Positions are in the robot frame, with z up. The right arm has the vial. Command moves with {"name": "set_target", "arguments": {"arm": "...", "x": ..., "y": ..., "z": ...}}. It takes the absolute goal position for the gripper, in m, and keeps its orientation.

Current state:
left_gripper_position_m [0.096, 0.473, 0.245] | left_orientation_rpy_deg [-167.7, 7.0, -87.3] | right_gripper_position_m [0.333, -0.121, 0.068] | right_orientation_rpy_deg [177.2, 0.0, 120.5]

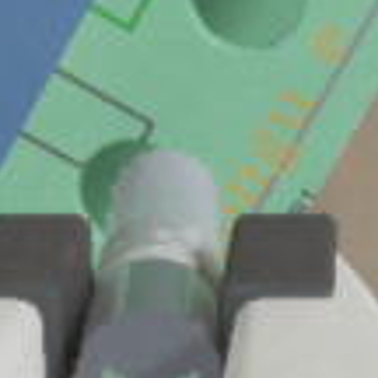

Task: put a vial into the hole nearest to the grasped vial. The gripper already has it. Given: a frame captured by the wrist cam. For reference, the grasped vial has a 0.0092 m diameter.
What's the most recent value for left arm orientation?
[-167.7, 7.0, -87.3]
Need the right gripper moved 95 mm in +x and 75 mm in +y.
{"name": "set_target", "arguments": {"arm": "right", "x": 0.428, "y": -0.046, "z": 0.068}}
